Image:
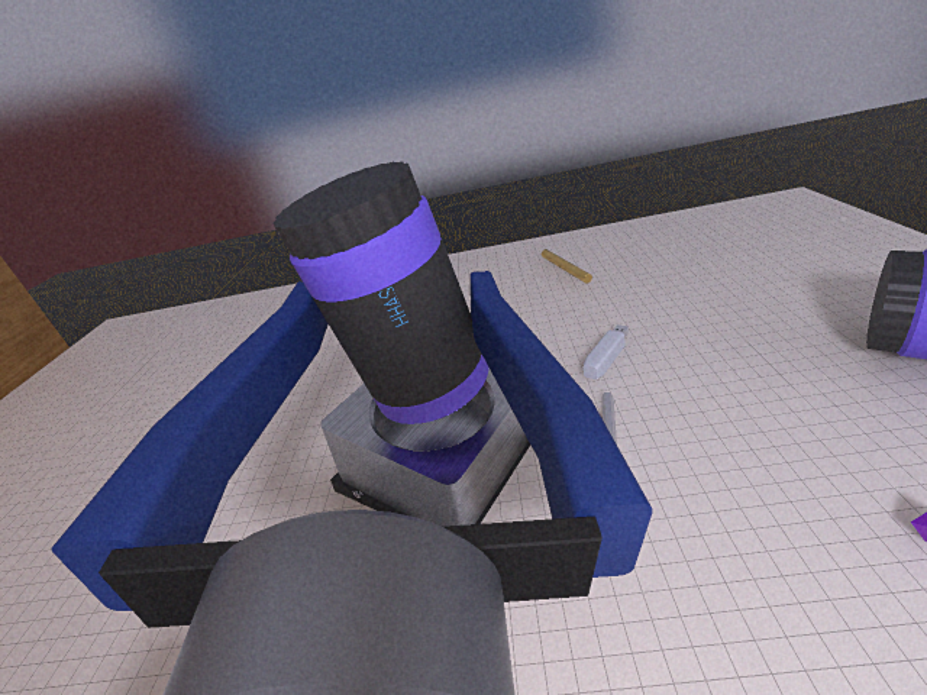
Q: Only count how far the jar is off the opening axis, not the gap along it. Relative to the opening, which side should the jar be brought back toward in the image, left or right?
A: Left

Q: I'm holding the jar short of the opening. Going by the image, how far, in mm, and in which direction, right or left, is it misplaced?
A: 2.7 mm, right

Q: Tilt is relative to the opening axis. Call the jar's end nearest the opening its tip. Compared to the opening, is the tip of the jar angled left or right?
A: Right.

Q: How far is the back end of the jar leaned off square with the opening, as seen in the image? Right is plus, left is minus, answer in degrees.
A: -13°

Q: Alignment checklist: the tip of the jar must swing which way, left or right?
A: left
